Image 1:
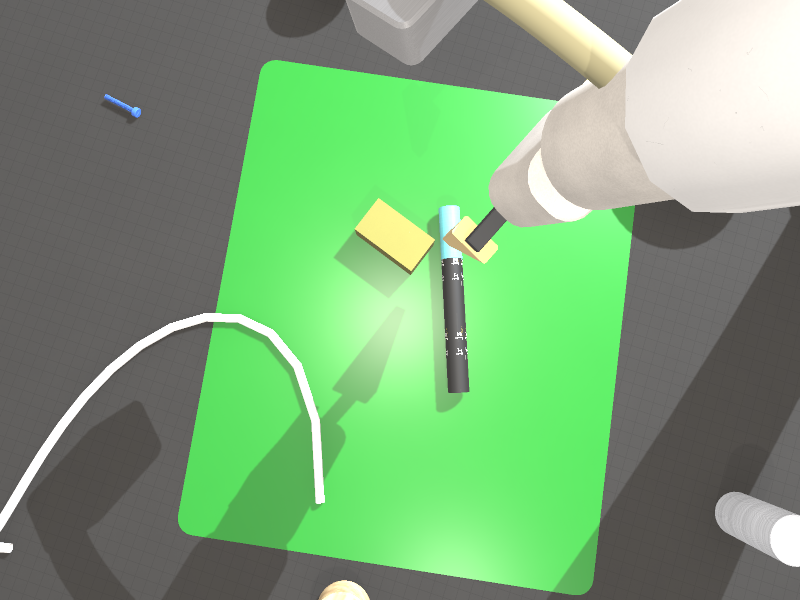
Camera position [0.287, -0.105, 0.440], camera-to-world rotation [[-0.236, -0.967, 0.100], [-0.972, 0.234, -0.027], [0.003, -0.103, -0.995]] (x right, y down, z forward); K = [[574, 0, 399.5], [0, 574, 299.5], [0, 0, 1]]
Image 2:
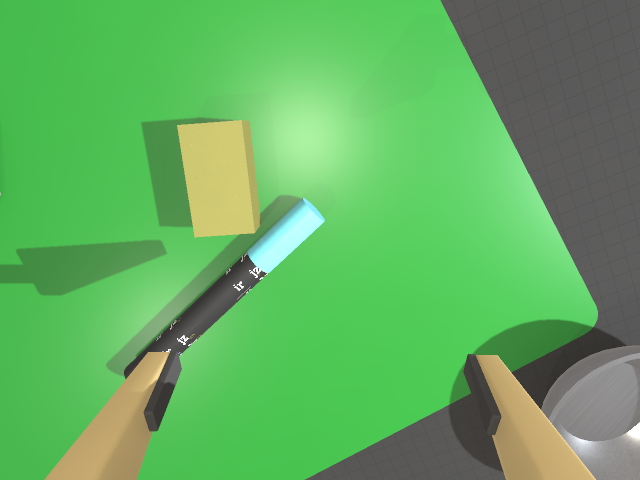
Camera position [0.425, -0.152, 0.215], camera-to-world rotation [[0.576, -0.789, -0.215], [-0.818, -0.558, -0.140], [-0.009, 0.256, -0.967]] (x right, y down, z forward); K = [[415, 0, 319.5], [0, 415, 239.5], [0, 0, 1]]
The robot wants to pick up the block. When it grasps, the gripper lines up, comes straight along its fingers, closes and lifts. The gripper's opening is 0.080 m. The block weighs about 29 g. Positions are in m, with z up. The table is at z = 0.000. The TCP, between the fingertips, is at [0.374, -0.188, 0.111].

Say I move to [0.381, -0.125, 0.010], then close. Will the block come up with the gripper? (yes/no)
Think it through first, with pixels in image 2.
Open fingertips: [147, 172] and [309, 173]
Their height above the table: 0.010 m
Way in: clear.
The fingers overlap it by 0.013 m from their tips.
Width at the pads: 0.029 m
Once gripped, the pads press on it head-on.
Weight: about 29 g
Center of mass: [222, 178]
The pads can hold that.
Answer: yes

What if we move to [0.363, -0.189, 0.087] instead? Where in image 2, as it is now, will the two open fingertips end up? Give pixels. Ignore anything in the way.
[190, 345] and [424, 347]
